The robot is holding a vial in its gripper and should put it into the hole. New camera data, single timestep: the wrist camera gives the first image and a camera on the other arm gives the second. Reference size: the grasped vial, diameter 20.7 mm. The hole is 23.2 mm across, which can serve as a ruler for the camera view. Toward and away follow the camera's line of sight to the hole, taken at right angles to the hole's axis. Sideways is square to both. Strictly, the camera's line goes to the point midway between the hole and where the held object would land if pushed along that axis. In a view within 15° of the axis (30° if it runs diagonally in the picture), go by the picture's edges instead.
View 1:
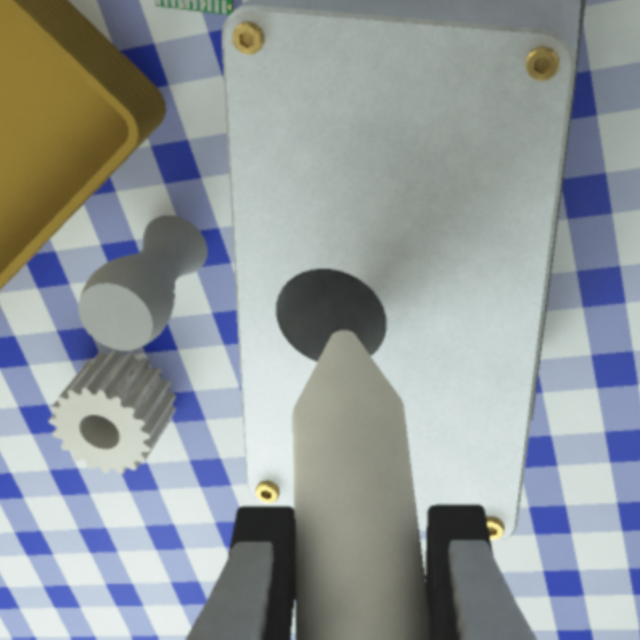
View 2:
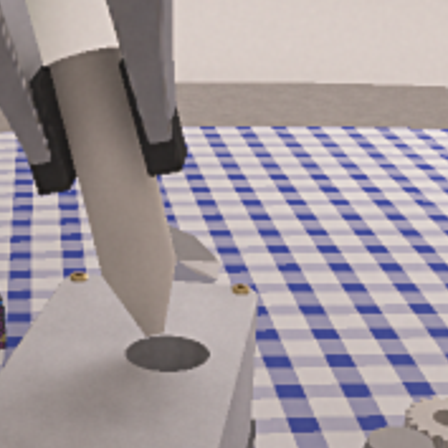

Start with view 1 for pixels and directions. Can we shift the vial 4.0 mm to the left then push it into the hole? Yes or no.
No. Swing the vial's tail end 20 degrees to the left and 8 degrees toward the viewer, pivoting on its tip. Then make that move, and guide it straight in.

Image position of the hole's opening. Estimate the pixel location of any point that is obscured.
(330, 318)

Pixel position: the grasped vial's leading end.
(343, 339)

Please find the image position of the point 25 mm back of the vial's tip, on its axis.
(350, 442)

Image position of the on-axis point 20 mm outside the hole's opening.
(304, 375)

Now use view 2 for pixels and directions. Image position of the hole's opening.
(167, 353)

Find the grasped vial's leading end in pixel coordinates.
(154, 334)

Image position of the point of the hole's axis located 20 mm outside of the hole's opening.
(168, 284)

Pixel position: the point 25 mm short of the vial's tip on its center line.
(133, 244)

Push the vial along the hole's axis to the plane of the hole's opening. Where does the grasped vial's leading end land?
(154, 350)

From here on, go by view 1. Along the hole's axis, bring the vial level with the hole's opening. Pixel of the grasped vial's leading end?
(348, 325)
